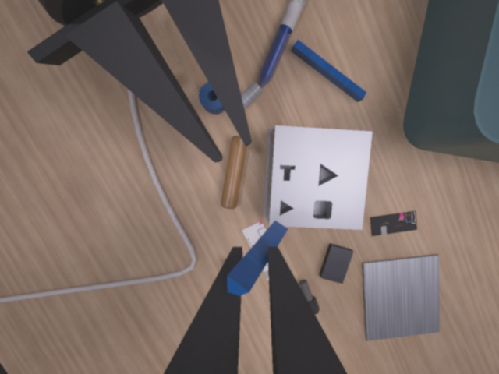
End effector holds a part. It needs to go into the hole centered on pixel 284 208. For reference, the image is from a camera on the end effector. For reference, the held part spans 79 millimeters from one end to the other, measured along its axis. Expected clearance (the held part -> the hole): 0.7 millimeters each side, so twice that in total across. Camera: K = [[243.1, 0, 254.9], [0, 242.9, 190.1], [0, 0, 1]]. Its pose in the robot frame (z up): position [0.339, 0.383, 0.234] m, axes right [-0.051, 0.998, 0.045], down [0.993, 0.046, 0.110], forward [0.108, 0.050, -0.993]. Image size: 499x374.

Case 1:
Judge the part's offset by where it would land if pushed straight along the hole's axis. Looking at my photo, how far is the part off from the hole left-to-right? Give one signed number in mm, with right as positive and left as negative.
-9 mm

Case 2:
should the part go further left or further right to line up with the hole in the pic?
further right

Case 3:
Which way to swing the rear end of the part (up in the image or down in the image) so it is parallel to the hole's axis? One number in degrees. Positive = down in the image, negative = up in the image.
-4.1

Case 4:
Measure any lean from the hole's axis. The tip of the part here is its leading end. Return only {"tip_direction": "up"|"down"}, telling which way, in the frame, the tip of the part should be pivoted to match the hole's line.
{"tip_direction": "down"}

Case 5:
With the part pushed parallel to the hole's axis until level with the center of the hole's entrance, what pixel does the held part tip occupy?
[274, 218]

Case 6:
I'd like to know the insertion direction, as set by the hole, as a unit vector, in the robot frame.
[0.00, 0.00, -1.00]

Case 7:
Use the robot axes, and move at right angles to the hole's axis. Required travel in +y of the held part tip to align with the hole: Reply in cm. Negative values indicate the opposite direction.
+0.8

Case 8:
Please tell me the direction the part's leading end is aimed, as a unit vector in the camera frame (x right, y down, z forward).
[0.32, -0.18, 0.93]

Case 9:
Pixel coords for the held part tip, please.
[279, 228]

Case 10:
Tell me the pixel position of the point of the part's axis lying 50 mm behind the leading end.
[257, 258]

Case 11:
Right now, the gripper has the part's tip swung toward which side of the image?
Right

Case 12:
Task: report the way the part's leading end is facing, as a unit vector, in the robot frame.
[-0.09, 0.36, -0.93]

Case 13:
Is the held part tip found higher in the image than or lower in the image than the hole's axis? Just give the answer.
lower

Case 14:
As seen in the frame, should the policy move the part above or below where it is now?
Above
